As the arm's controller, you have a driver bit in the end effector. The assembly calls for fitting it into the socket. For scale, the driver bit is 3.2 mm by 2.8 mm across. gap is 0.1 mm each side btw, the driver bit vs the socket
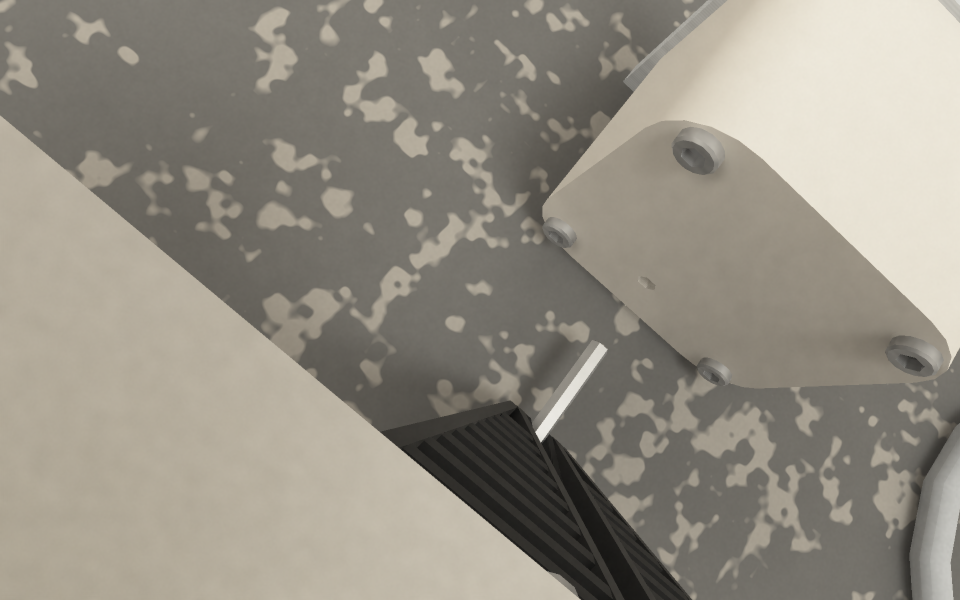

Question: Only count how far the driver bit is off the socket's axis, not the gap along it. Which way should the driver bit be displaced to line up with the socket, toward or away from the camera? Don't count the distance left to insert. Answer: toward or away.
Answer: toward

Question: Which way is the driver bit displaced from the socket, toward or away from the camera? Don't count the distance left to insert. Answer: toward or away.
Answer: away
